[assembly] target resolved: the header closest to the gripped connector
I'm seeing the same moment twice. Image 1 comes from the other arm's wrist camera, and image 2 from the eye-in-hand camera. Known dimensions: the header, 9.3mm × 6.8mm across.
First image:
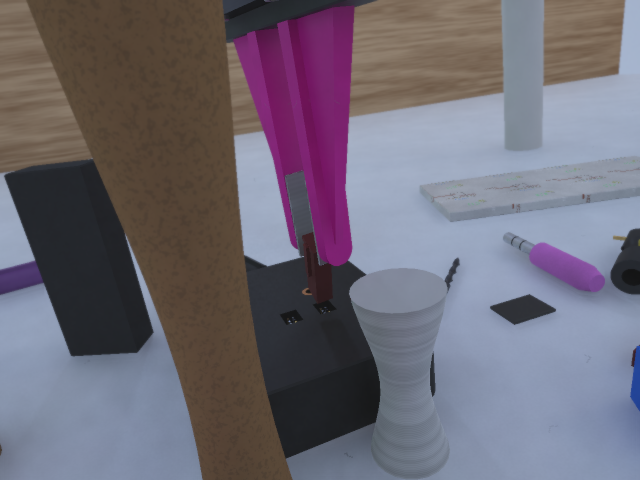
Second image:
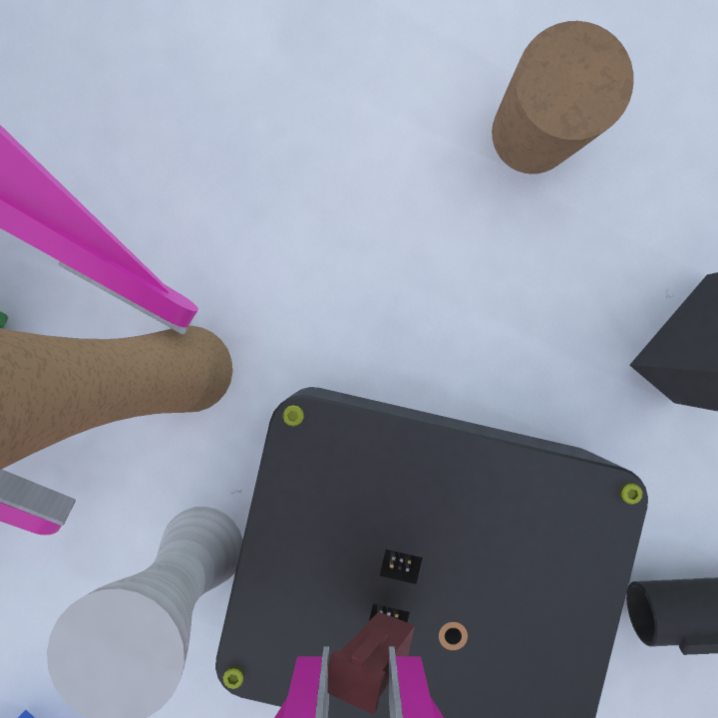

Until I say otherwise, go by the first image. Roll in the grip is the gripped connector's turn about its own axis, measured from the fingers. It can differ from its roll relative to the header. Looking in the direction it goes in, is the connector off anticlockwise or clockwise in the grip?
clockwise

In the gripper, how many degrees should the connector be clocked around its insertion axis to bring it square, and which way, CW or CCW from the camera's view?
14° CCW

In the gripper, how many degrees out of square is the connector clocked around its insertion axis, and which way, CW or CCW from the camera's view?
14° CW

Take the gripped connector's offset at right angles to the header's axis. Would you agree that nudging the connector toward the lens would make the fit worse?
No

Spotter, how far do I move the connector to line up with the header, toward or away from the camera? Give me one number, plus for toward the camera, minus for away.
+1 mm

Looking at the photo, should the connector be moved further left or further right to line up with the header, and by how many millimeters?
Further right, 1 mm

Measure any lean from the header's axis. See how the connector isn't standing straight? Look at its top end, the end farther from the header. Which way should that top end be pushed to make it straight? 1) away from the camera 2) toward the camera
1

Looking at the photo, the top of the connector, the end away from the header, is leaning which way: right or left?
right

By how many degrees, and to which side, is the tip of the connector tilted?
3° to the left
